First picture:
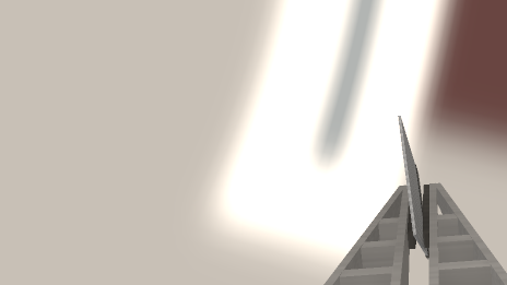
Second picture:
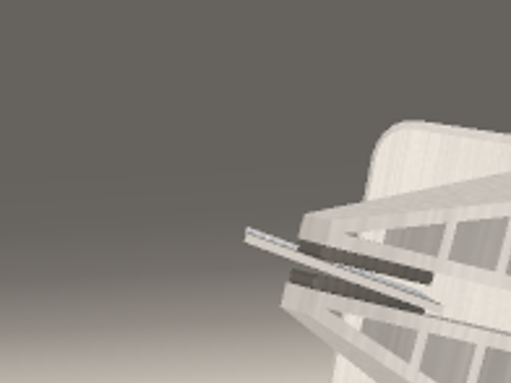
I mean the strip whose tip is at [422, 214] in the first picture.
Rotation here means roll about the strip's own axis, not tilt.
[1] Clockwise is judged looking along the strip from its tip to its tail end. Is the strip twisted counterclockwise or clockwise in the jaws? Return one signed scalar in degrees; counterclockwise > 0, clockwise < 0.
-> -6
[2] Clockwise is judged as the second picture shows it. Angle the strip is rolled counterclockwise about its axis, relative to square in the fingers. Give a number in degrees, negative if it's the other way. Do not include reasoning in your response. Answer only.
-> -6
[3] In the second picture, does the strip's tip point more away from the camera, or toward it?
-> toward
